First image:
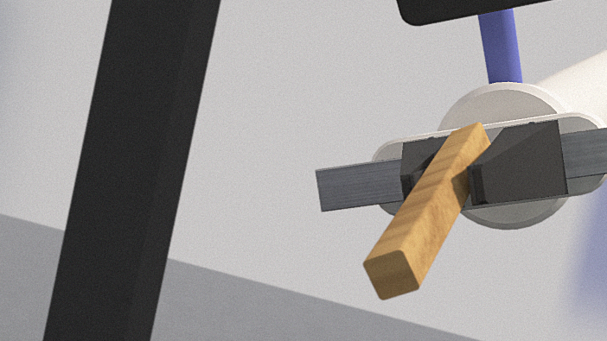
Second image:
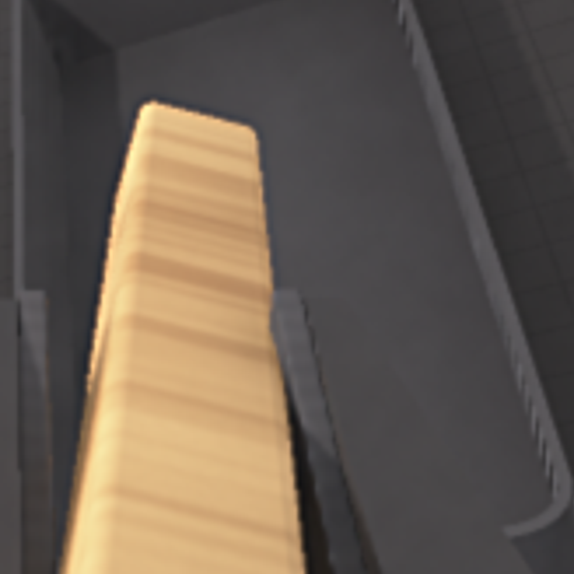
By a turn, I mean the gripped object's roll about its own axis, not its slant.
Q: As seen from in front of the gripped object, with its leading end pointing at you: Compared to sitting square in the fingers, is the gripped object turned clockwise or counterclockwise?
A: Counterclockwise

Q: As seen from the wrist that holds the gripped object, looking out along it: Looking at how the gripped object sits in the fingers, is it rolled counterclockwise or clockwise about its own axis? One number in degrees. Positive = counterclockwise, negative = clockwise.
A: -14

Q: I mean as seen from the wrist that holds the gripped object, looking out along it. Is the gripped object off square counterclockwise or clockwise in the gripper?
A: Clockwise
